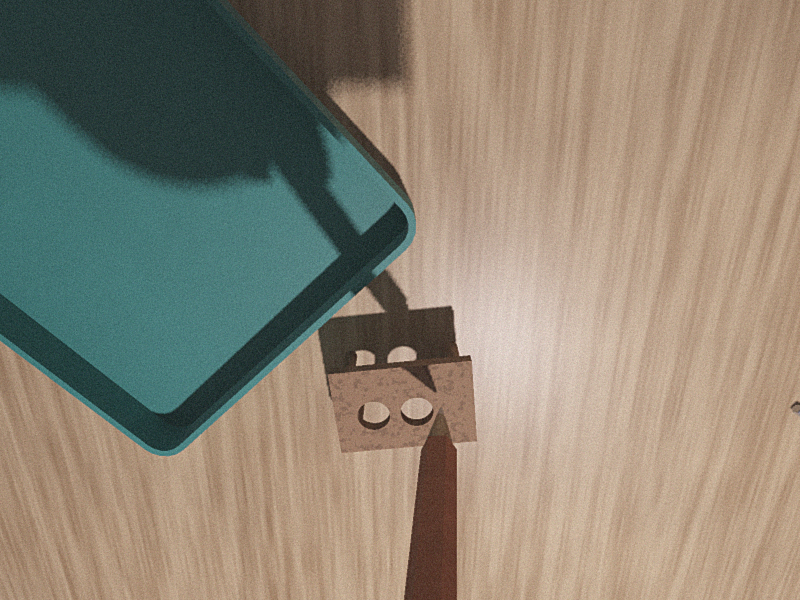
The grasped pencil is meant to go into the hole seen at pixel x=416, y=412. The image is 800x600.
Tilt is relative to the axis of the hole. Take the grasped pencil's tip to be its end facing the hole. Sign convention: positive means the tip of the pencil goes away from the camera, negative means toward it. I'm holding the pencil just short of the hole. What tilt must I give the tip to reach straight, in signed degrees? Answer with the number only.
-4.2
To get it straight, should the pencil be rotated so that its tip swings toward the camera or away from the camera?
Toward the camera
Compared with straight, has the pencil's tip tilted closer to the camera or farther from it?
Farther from the camera.
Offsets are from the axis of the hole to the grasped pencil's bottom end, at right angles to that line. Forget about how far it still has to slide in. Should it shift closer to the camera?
No
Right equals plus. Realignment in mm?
-8.6 mm
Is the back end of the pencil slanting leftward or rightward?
It slants leftward.
